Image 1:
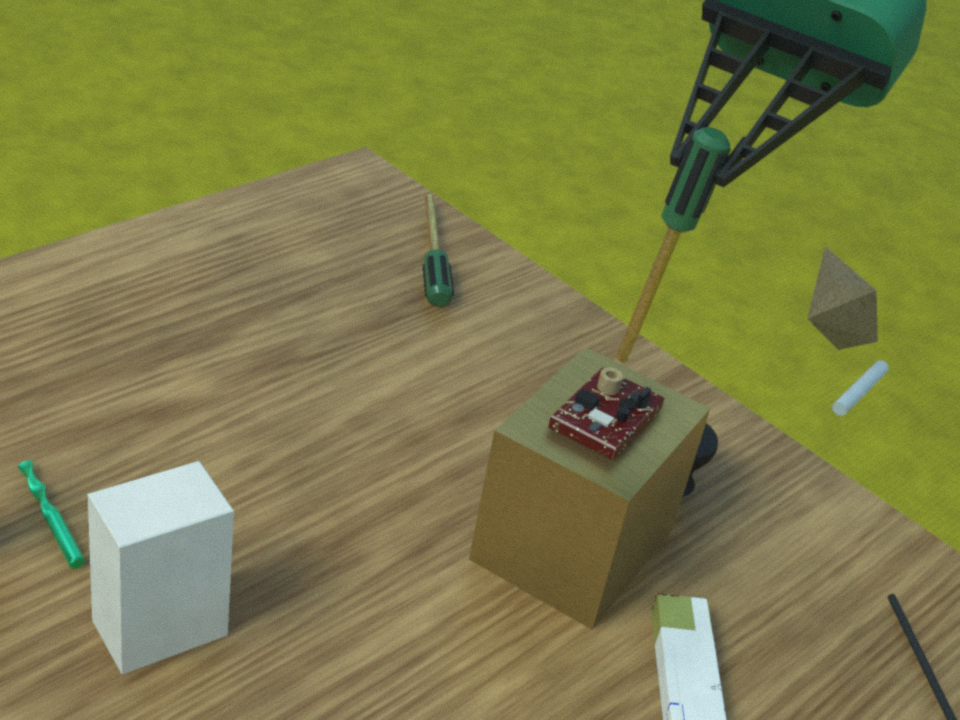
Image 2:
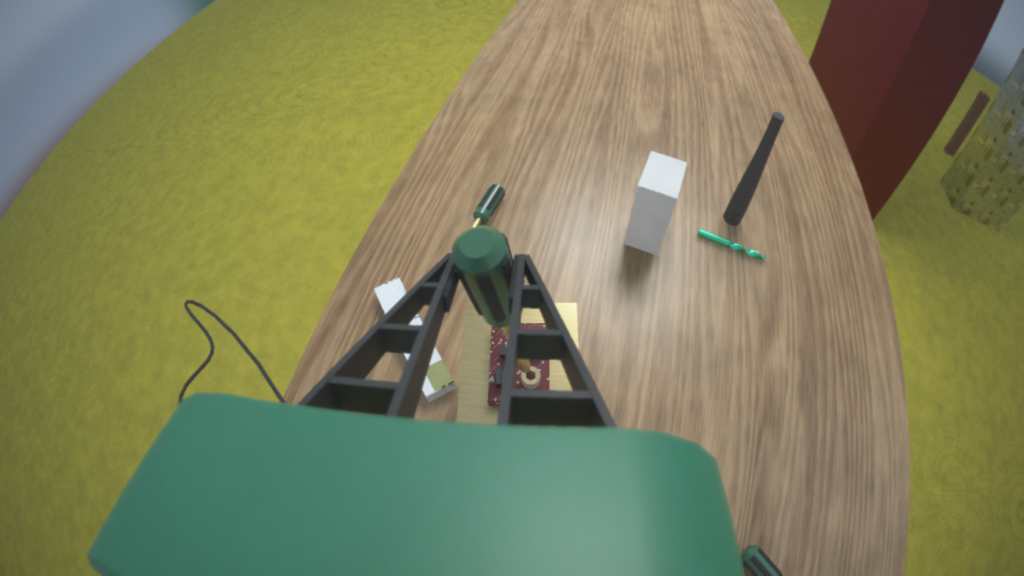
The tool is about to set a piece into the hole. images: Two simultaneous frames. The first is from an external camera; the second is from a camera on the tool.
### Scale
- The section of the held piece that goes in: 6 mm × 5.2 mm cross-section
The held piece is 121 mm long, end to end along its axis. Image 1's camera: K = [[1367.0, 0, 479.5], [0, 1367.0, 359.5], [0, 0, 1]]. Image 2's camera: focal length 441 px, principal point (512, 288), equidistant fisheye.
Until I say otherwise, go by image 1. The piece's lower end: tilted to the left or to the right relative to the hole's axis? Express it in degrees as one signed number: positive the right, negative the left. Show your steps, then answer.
Lower end at (621, 359)
50 mm back along its center line: (657, 271)
If it were straight, that would be at (644, 270)
The difference has a component of 13.1 px to the right
At about 2.26 px/mm, that's 13.1 / 2.26 = 5.8 mm
Its upper end leans asin(5.8 / 50) = 7° that way, so its lower end points to the left
So: -7
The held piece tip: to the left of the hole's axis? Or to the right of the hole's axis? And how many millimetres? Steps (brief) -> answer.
Lower end at (621, 359), hole at (611, 374)
Gap along the axis ≈ 10.6 mm
Pushed straight in, it lands at (616, 376)
Its miss has a component of 5.2 px to the right
Scale that way ≈ 2.13 px/mm
Offset = 5.2 / 2.13 = 2.4 mm
So: right, 2.4 mm
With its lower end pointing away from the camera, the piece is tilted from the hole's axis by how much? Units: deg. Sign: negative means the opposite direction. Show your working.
If it were straight, the piece would be seen about 55° from end-on
It's seen about 57° from end-on
Its upper end leans 57 - 55 = 2° further from the camera, so its lower end points nearer to the camera
So: -2
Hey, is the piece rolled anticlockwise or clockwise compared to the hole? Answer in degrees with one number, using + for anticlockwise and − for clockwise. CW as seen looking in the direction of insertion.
-2
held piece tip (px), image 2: (525, 368)
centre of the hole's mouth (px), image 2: (530, 375)
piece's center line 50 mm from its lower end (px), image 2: (512, 334)
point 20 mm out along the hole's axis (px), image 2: (530, 361)
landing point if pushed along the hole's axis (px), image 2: (526, 375)
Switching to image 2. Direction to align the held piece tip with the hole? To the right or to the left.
right
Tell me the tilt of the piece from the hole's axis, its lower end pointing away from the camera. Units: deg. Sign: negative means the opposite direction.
4
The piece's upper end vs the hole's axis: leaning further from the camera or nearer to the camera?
nearer
